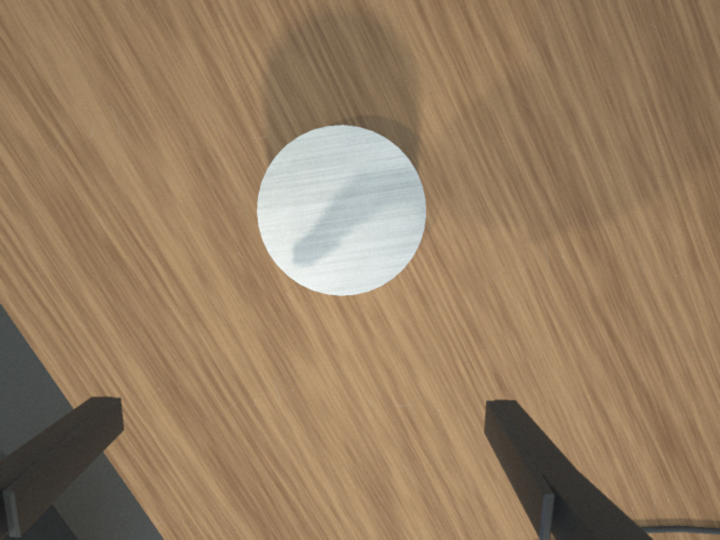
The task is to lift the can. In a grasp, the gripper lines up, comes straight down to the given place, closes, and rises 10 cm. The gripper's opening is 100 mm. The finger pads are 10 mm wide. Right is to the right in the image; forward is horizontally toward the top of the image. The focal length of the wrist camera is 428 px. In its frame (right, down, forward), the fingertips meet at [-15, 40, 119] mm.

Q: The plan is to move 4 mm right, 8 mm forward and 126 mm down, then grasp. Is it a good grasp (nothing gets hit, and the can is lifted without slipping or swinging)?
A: No.
